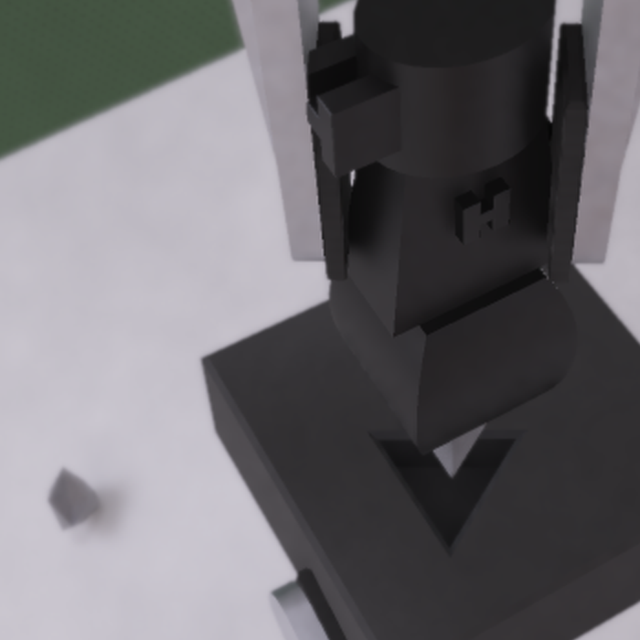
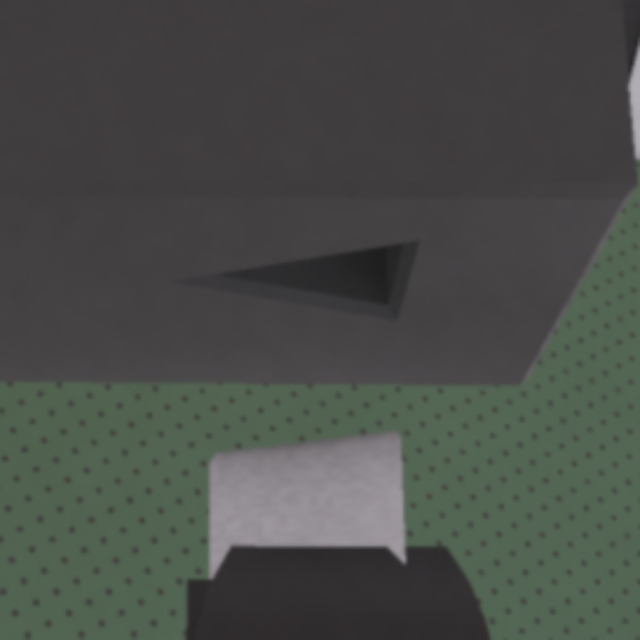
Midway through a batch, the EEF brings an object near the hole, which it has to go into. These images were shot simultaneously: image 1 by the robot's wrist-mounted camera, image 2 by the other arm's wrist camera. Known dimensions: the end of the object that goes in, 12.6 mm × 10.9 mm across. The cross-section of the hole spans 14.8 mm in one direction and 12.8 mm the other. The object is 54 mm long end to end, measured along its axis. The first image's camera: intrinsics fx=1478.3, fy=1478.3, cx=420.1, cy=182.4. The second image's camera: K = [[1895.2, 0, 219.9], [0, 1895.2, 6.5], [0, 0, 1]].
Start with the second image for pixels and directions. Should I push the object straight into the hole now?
Yes. It's lined up and straight, so slide it straight in.
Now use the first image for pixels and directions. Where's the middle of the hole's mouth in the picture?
(448, 470)
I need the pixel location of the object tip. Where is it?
(450, 416)
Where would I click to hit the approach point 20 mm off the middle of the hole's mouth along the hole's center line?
(450, 360)
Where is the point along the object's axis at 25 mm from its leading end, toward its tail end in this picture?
(452, 258)
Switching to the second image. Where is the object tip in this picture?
(331, 453)
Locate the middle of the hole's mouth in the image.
(328, 282)
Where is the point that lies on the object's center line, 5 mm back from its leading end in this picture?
(333, 538)
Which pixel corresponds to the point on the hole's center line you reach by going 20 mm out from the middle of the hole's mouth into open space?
(333, 615)
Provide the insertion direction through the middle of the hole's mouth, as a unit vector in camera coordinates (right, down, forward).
[0.01, -0.91, 0.42]
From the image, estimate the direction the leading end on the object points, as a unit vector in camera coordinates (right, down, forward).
[0.00, -0.91, 0.42]
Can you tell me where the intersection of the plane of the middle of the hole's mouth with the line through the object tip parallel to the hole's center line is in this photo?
(328, 281)
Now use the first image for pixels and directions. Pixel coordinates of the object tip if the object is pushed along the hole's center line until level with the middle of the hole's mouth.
(449, 472)
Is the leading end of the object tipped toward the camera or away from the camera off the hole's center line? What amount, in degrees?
Away, 0.2°
